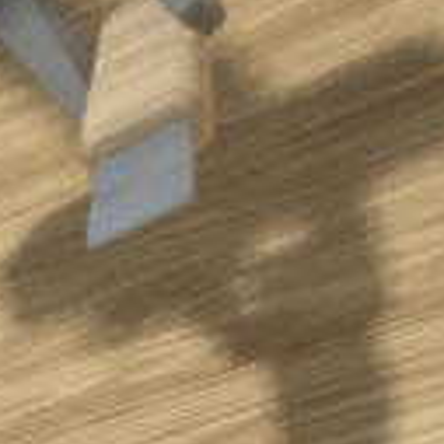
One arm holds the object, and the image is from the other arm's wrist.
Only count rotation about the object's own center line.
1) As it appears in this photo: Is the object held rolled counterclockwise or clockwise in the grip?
Clockwise
